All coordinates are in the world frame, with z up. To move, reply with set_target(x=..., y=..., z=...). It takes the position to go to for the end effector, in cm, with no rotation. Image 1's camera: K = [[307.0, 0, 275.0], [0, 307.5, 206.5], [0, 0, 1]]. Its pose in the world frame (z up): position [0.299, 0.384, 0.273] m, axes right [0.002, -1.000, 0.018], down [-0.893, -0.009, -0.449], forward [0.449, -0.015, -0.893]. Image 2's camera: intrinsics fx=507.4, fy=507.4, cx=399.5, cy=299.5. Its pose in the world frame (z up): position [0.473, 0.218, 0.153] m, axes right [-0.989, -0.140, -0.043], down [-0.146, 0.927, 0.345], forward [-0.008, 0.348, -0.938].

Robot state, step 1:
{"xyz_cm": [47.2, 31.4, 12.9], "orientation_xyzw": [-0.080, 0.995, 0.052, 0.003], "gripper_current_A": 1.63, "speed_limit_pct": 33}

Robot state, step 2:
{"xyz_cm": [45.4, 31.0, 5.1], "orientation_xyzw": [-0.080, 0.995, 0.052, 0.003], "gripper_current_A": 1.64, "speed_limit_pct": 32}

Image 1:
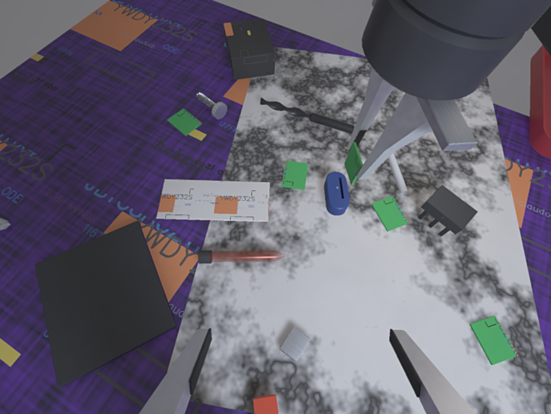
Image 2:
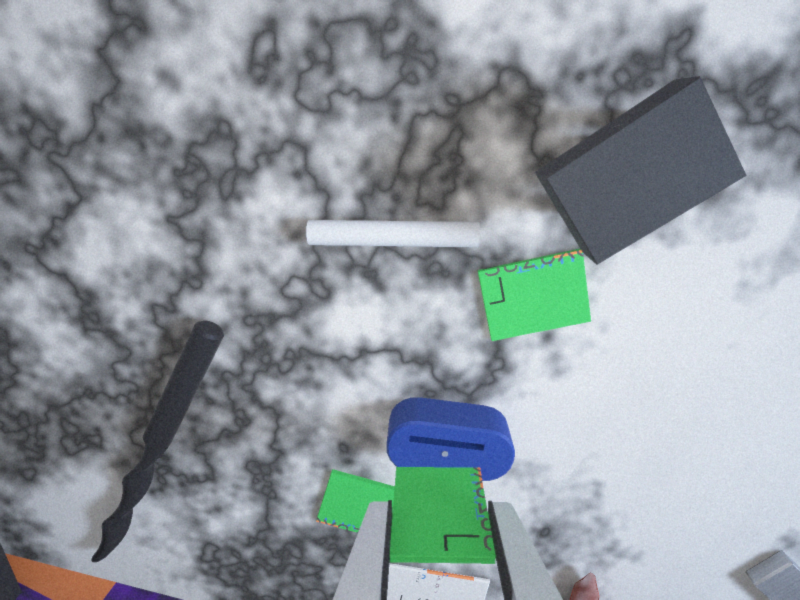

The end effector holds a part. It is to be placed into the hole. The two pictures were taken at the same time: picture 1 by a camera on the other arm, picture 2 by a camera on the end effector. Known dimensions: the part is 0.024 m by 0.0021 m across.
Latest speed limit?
32%

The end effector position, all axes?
[45.4, 31.0, 5.1]

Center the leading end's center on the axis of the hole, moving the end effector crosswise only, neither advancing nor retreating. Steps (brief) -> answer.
Now at [45.4, 31.0, 5.1]
Move by [-0.4, 0.3, 0.0]
x: 45.4 - 0.4 = 45.0
y: 31.0 + 0.3 = 31.3
z: 5.1 + 0.0 = 5.1
Answer: set_target(x=45.0, y=31.3, z=5.1)

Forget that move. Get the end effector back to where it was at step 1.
set_target(x=47.2, y=31.4, z=12.9)
